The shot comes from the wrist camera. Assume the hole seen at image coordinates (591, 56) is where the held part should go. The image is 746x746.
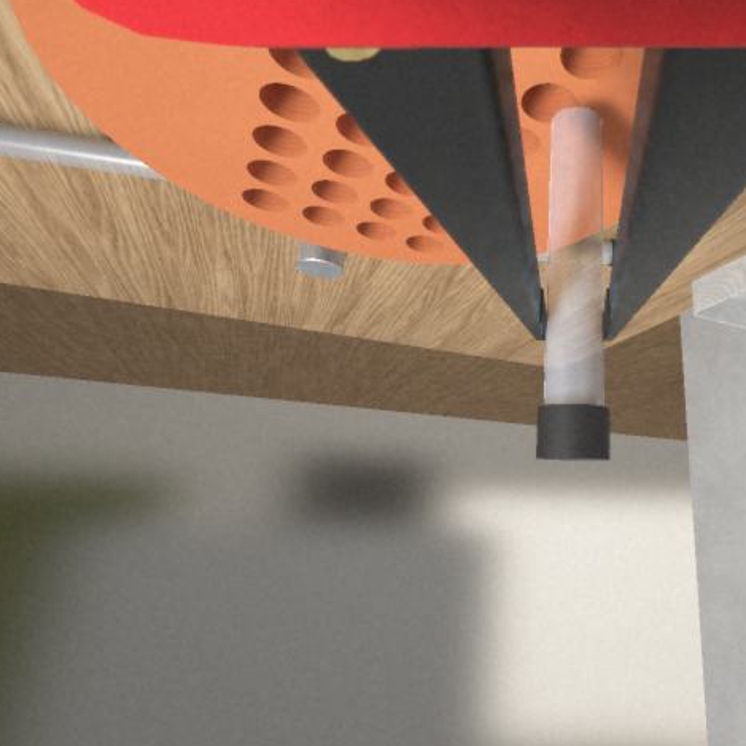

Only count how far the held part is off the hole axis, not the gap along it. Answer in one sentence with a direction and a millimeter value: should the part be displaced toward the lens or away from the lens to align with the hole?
It should be displaced 17.8 mm toward the lens.
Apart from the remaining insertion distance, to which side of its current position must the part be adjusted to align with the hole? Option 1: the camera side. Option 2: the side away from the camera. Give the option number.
1
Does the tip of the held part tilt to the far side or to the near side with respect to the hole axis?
Near side
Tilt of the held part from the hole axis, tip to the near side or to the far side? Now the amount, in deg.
4° to the near side
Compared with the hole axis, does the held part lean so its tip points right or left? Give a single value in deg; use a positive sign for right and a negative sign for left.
0
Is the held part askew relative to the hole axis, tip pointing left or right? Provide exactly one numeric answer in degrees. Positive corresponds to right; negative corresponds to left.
0
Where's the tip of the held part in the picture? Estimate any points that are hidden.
(576, 120)
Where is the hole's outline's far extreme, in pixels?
(591, 79)
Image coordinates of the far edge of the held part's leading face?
(577, 134)
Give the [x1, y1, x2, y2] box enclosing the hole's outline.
[560, 29, 623, 79]
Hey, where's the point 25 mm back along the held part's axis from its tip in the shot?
(576, 186)
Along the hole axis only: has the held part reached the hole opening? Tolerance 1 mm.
No
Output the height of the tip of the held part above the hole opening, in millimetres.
10.3
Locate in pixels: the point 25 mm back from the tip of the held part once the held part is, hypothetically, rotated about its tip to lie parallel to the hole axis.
(576, 183)
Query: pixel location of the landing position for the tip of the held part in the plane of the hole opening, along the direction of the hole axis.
(577, 96)
